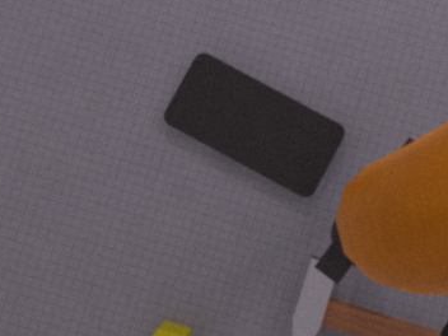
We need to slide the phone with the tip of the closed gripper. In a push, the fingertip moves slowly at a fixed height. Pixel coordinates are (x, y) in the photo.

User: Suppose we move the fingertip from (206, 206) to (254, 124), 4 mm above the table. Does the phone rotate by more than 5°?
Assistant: No.
